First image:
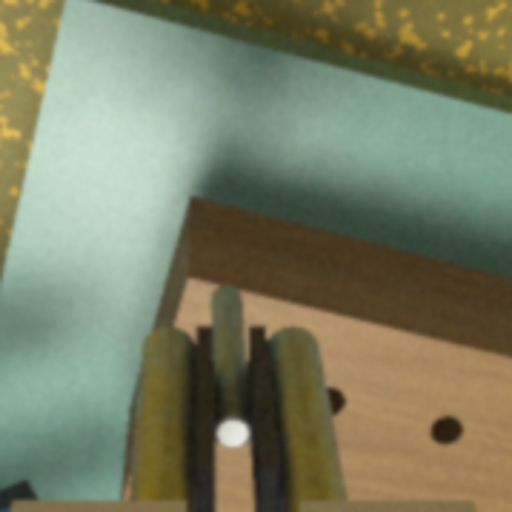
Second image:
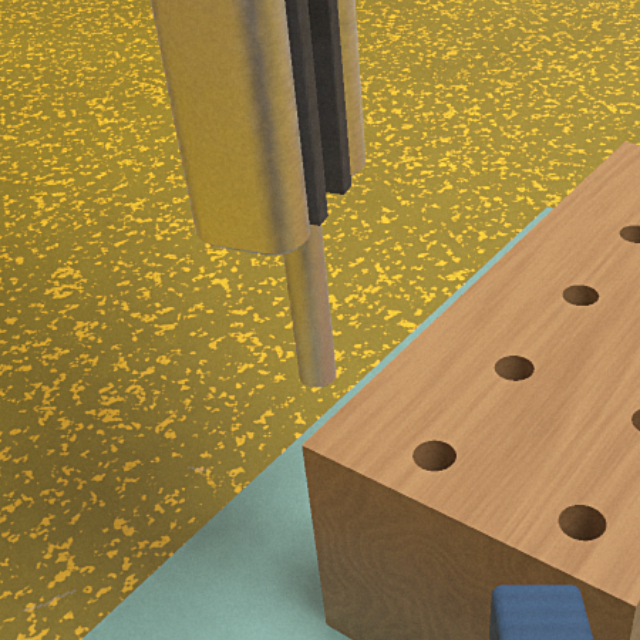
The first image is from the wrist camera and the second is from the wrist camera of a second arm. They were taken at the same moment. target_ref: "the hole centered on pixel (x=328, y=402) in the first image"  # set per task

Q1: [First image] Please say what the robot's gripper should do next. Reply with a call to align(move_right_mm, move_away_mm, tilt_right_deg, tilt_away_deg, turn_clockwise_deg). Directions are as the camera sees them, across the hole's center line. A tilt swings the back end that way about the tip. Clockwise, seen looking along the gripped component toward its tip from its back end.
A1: align(14.8, 25.0, 0, 0, 0)
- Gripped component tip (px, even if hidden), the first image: (226, 298)
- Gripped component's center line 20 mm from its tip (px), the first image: (229, 353)
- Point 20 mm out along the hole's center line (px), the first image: (339, 462)
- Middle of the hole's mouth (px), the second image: (514, 368)
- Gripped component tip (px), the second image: (318, 378)
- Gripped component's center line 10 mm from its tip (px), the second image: (311, 318)
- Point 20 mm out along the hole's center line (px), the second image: (520, 252)
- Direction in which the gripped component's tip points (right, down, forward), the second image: [0.05, 0.78, 0.62]
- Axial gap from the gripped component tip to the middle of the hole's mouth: 7 mm
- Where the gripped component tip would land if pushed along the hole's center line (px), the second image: (322, 416)
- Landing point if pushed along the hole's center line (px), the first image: (225, 280)
